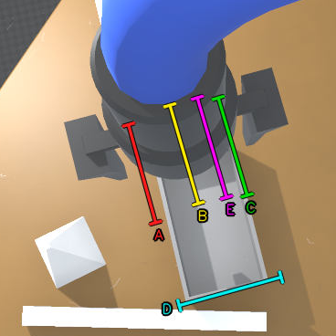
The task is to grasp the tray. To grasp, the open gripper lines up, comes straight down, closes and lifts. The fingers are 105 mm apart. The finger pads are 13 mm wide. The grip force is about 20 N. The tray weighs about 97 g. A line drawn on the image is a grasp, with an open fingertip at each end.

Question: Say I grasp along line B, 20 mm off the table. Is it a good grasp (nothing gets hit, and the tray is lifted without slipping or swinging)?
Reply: Yes
